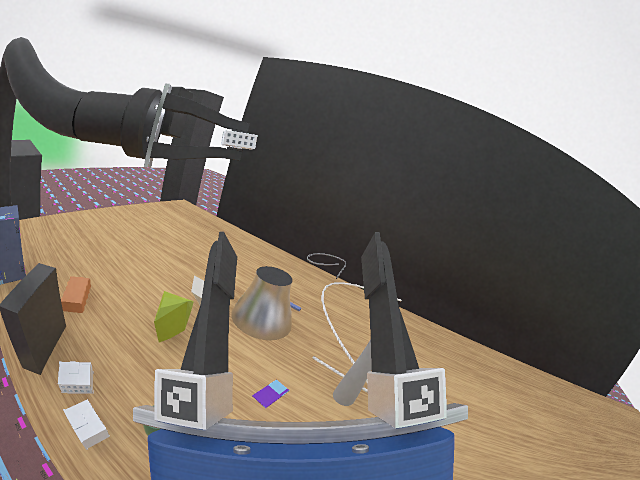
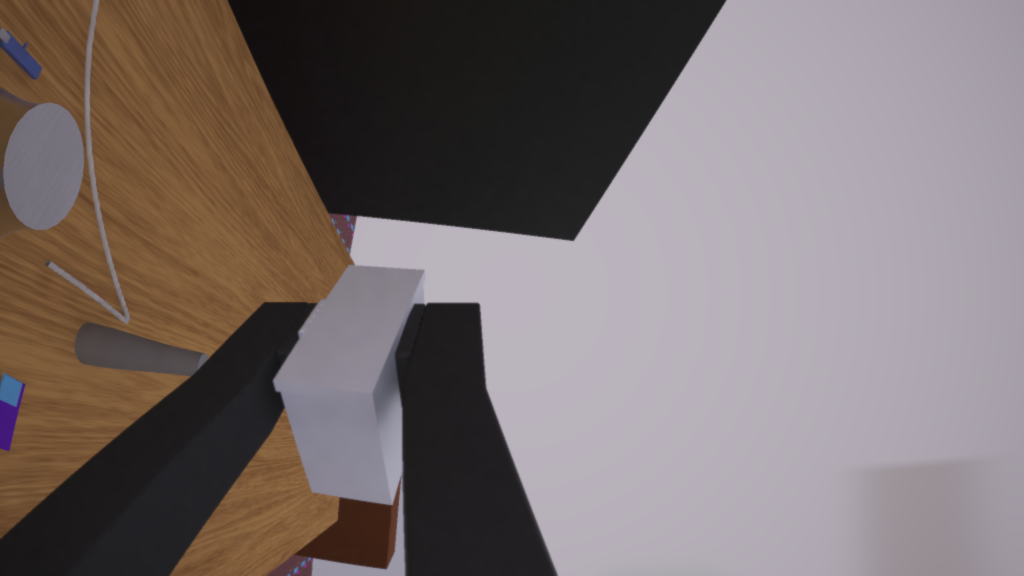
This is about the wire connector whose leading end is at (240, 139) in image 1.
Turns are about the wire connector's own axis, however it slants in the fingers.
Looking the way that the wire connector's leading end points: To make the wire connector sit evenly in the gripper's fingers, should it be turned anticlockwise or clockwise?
anticlockwise
